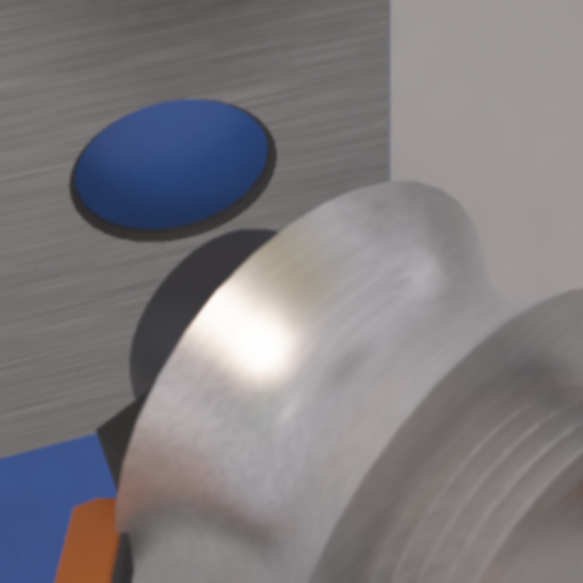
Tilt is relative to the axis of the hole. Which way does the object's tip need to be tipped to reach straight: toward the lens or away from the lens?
Toward the lens, by 9°.
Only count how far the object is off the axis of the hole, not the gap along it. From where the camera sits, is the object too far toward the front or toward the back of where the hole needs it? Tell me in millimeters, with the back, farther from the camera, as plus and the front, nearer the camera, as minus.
-6.4 mm
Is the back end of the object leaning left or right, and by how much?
Right, 29°
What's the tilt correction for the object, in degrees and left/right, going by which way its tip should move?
29° right
